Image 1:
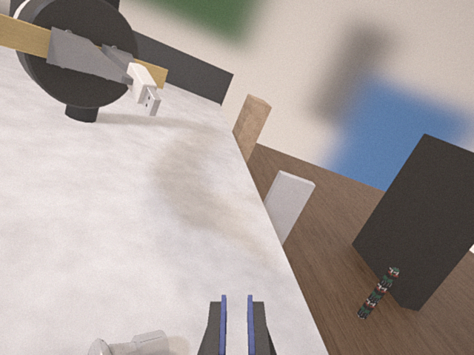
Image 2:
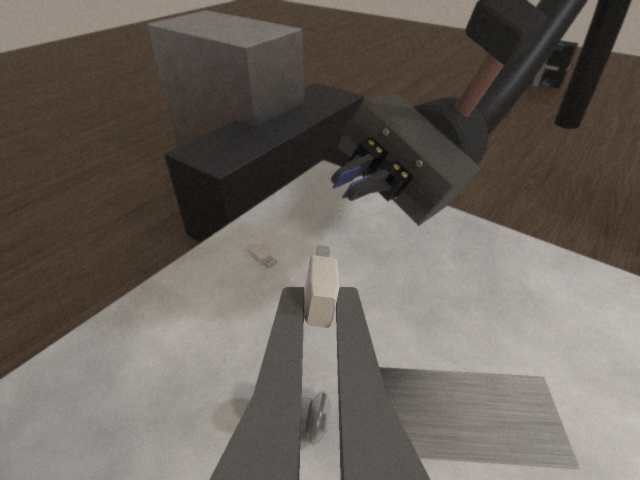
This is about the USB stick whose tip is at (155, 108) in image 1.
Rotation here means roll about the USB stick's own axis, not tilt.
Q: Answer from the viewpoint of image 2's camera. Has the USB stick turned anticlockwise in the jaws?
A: no

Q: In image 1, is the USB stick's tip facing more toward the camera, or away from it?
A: toward

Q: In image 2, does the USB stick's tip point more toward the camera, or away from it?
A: away

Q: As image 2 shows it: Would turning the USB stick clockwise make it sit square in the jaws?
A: no
